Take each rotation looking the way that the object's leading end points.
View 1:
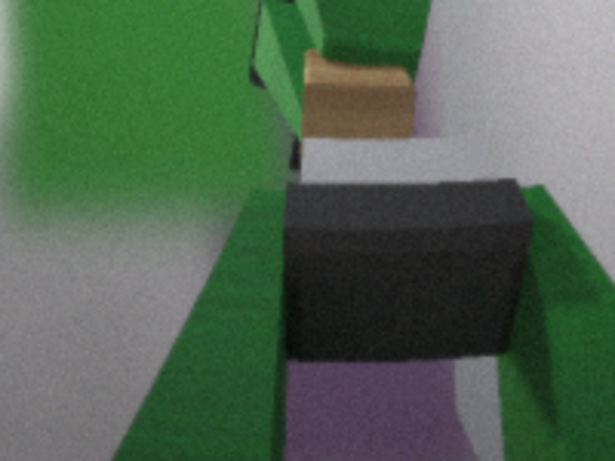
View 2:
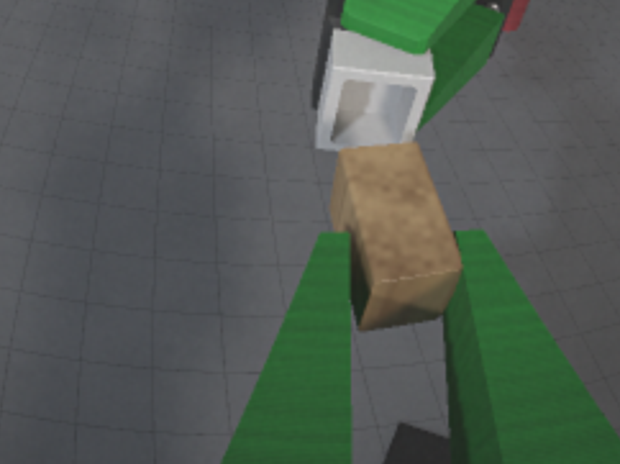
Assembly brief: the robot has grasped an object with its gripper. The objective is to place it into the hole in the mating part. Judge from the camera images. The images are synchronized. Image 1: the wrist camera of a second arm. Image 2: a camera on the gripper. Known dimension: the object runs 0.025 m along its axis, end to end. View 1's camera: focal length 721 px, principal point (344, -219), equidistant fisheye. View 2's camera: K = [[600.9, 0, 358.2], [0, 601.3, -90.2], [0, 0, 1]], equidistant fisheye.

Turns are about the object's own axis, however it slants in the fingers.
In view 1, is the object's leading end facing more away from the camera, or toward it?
Toward
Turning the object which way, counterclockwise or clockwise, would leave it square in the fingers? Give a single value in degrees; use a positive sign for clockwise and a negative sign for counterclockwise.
-6
